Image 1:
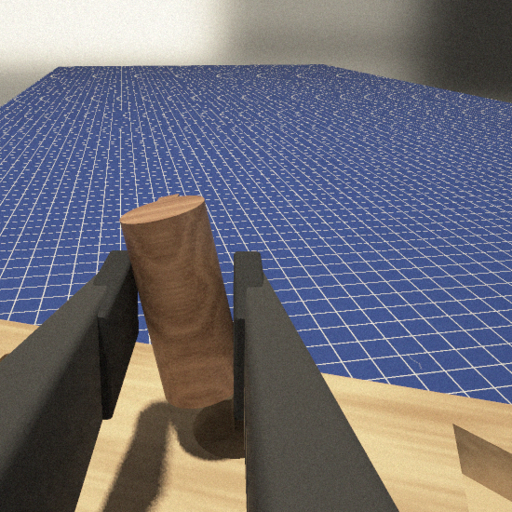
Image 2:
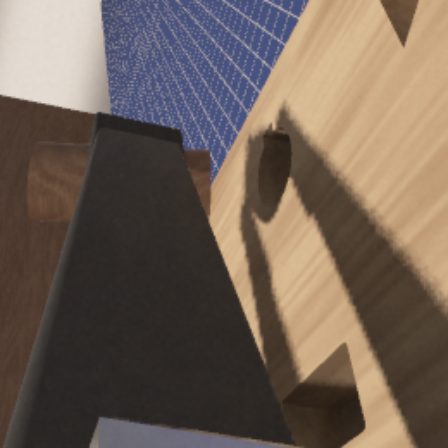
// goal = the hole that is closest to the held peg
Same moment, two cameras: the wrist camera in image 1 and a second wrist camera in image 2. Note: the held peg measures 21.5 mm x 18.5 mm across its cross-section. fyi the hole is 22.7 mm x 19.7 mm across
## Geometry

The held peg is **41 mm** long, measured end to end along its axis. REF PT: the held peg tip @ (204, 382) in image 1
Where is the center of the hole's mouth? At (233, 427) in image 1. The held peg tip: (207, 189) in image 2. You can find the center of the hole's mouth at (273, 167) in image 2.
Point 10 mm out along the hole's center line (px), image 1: (234, 390)
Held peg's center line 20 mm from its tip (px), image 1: (184, 300)
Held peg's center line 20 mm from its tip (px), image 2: (123, 185)
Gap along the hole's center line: 15 mm
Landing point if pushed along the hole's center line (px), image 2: (268, 200)
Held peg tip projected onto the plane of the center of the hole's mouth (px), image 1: (204, 440)
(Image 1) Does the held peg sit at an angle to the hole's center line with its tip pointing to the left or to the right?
Right
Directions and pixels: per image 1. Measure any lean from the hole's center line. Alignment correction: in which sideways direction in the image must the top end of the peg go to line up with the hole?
Right
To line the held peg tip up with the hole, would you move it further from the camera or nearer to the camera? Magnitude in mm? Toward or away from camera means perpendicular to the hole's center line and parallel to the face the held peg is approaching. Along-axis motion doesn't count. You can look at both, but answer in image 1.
4 mm further
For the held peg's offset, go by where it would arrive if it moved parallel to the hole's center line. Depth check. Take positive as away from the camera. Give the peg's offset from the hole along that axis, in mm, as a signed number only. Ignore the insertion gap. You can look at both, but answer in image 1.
-4
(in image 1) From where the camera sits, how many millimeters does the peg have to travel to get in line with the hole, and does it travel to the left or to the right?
7 mm, to the right
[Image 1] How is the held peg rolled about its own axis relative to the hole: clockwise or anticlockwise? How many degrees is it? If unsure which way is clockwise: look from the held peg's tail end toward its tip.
15 deg anticlockwise
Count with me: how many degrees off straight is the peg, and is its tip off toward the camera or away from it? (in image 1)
5 degrees, toward the camera.
